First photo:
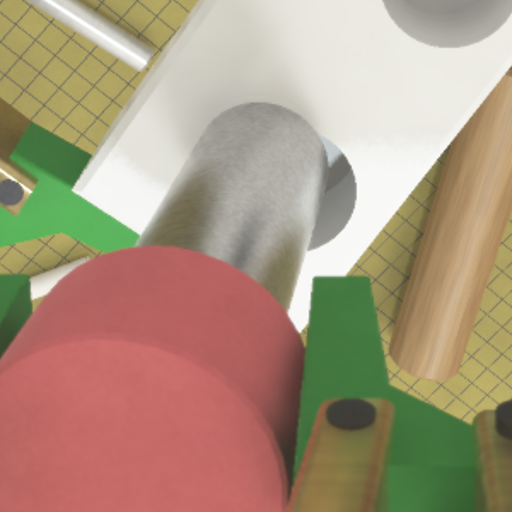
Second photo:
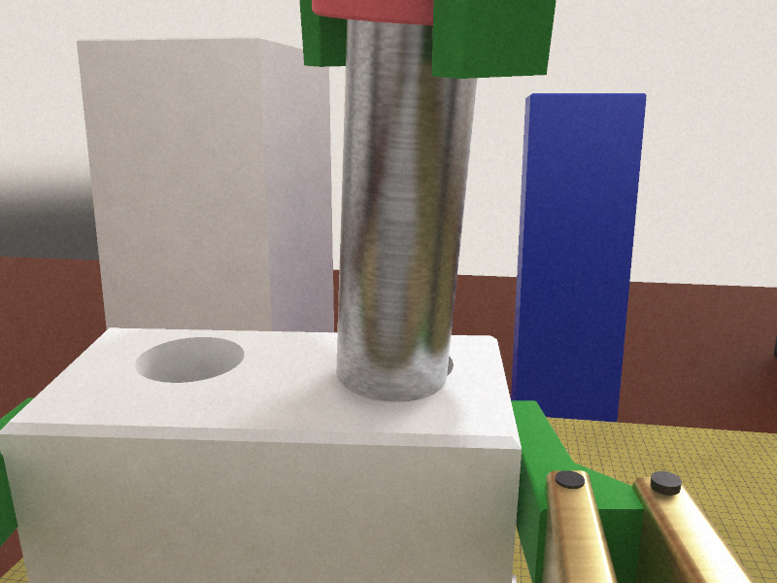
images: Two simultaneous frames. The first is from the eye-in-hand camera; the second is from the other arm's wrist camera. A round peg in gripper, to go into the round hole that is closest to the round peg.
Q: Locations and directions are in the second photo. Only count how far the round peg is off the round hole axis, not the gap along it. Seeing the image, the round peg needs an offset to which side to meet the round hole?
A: The right

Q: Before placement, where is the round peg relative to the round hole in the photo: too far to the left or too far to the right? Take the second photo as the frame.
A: It's too far to the left.

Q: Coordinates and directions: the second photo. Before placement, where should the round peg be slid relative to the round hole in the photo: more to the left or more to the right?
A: It should be slid more to the right.

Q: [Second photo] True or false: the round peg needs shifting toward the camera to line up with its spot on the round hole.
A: False

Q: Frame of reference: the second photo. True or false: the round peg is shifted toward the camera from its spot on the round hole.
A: True

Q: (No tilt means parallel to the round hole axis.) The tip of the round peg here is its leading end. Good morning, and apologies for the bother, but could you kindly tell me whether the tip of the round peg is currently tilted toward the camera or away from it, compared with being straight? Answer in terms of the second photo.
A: Away

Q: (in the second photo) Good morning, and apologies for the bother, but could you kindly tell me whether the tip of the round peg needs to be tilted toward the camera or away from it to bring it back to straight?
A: Toward

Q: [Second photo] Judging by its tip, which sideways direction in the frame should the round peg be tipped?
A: Right

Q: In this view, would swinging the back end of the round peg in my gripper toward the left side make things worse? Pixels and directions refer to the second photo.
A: No

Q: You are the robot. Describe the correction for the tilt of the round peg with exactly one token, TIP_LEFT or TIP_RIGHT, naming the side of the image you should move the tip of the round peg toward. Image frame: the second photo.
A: TIP_RIGHT
